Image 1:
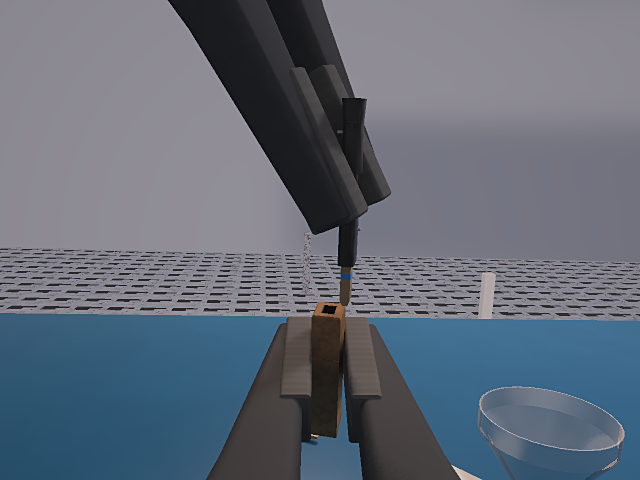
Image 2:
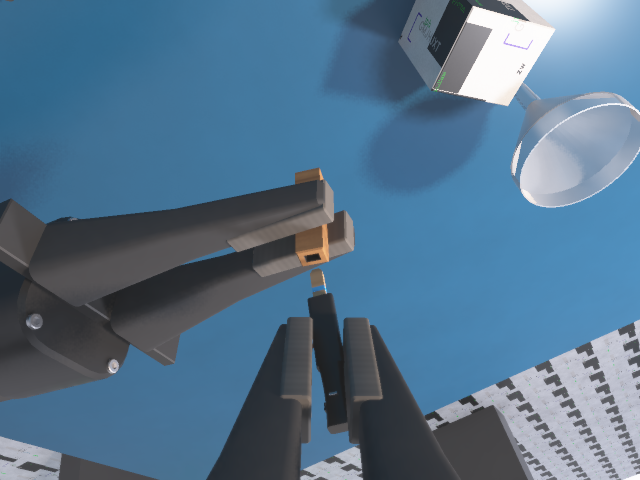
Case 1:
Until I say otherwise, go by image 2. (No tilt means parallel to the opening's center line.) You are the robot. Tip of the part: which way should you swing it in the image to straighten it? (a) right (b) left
a
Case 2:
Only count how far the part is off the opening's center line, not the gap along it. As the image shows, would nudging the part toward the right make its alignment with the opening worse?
Yes
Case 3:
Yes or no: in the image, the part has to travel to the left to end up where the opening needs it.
Yes
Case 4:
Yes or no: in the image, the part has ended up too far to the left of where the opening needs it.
No
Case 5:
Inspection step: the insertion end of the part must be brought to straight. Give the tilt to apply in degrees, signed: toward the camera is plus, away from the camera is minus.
2°
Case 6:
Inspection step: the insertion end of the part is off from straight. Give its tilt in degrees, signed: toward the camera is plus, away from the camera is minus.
-2°
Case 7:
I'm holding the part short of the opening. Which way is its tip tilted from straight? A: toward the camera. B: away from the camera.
B
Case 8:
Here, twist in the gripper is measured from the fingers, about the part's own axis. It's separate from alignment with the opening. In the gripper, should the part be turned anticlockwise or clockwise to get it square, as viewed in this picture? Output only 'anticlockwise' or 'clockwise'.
clockwise
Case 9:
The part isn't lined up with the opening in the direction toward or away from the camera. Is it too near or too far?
Too far
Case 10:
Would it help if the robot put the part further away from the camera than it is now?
No
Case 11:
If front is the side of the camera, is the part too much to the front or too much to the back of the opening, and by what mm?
Too much to the back, 3.7 mm.
